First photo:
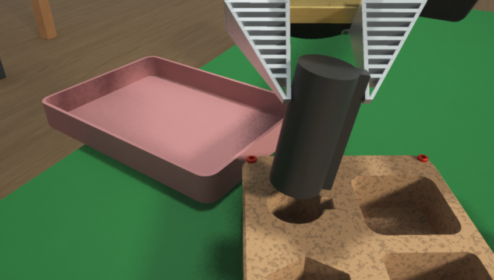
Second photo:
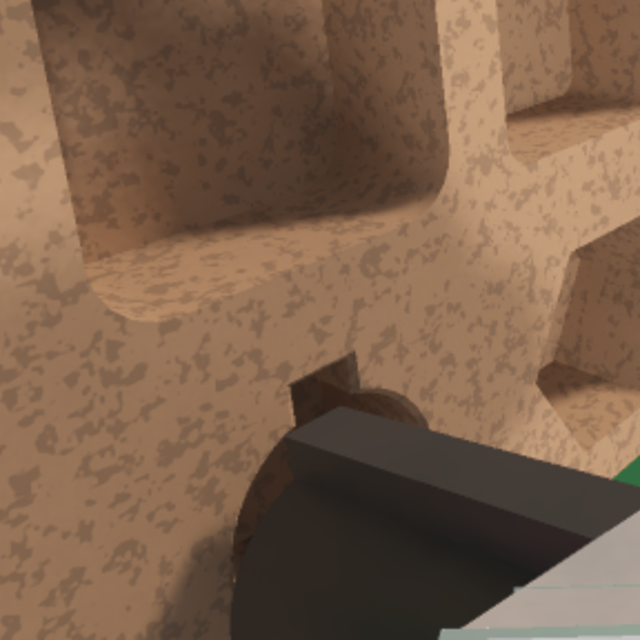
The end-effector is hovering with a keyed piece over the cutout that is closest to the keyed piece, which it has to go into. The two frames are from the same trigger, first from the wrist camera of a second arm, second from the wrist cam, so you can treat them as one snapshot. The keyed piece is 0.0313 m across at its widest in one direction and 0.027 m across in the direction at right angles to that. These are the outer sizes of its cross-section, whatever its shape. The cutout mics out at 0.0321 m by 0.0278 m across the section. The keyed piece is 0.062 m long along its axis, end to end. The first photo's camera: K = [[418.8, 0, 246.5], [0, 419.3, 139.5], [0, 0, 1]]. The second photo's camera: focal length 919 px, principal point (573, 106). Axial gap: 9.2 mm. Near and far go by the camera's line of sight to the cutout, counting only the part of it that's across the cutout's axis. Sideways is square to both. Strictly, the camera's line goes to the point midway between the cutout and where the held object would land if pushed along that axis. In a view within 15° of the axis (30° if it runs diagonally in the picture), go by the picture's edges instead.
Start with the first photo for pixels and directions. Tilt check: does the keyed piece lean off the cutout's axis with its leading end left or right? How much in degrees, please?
9° left
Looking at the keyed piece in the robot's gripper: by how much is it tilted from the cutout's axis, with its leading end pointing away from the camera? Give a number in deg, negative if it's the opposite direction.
-2
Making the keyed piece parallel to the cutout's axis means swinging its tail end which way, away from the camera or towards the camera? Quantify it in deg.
2° towards
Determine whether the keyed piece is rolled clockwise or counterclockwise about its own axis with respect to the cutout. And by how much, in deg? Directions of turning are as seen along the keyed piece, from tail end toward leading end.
1° clockwise
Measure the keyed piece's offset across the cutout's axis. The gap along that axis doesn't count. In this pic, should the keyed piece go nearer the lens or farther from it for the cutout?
Nearer
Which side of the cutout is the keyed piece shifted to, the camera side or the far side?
The far side, 6 mm.
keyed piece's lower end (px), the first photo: (295, 181)
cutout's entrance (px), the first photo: (295, 203)
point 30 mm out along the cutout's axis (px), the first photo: (300, 154)
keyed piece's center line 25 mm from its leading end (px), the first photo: (307, 139)
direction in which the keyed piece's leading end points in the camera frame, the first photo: [-0.17, 0.84, 0.52]
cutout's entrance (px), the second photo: (342, 511)
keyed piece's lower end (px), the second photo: (348, 575)
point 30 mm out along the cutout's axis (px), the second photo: (529, 625)
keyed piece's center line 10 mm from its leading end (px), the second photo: (405, 603)
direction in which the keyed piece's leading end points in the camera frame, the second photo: [-0.74, 0.06, 0.66]
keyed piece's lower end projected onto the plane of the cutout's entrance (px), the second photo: (298, 541)
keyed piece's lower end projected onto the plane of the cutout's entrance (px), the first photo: (294, 195)
